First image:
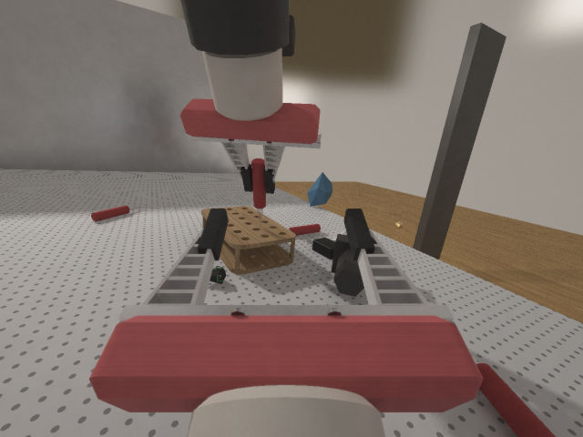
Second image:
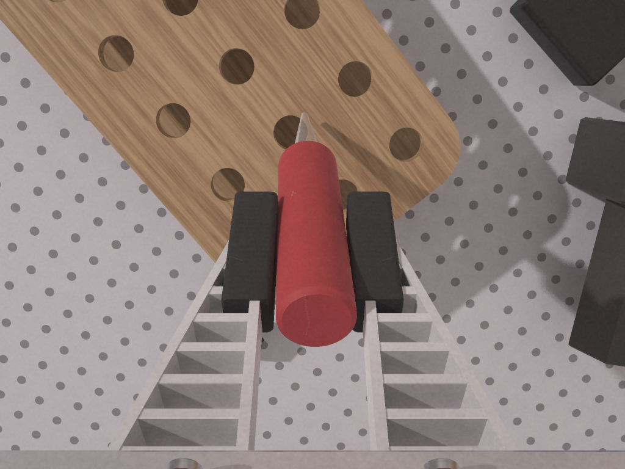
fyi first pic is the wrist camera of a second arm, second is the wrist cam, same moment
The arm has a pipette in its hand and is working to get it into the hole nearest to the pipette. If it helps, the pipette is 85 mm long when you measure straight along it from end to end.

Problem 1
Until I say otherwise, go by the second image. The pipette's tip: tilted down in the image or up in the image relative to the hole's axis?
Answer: Up

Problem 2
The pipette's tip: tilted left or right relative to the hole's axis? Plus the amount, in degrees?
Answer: 1 degree left

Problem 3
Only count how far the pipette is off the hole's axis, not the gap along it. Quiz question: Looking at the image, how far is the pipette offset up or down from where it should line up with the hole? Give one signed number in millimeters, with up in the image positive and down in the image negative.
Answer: +5 mm

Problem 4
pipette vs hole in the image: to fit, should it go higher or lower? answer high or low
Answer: low

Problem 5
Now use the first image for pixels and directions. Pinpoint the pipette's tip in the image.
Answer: (260, 225)

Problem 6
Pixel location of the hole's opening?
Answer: (256, 229)

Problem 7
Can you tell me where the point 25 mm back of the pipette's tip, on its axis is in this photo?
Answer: (259, 208)

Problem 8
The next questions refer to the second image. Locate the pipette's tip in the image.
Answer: (304, 114)

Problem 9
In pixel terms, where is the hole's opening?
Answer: (290, 132)

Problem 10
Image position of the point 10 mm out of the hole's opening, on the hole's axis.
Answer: (290, 135)

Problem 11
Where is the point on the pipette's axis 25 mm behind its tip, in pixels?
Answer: (306, 157)

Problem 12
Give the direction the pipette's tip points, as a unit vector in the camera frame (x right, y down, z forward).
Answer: [-0.04, -0.57, 0.82]

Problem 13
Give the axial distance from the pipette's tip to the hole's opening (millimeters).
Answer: 4

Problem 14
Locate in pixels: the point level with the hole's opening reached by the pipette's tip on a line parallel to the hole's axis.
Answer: (304, 114)

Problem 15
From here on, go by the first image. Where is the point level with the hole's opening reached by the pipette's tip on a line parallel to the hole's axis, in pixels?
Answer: (260, 228)

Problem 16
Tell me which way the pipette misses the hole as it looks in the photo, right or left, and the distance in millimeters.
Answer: Right, 5 millimeters

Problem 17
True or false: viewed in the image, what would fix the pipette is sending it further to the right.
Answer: False
